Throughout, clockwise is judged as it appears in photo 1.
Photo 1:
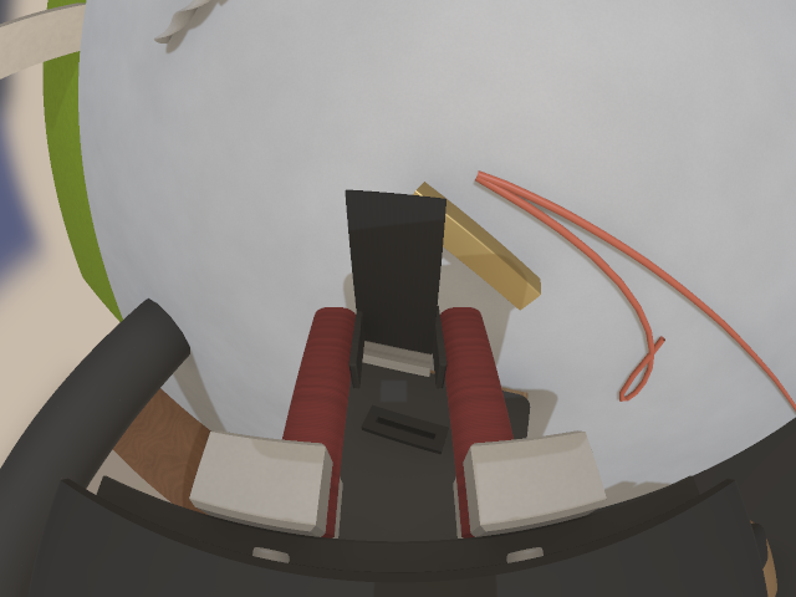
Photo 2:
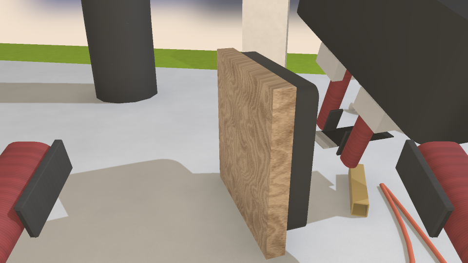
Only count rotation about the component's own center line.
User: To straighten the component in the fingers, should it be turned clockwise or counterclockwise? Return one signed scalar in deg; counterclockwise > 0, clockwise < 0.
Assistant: +15.8
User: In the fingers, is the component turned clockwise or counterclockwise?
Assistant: clockwise
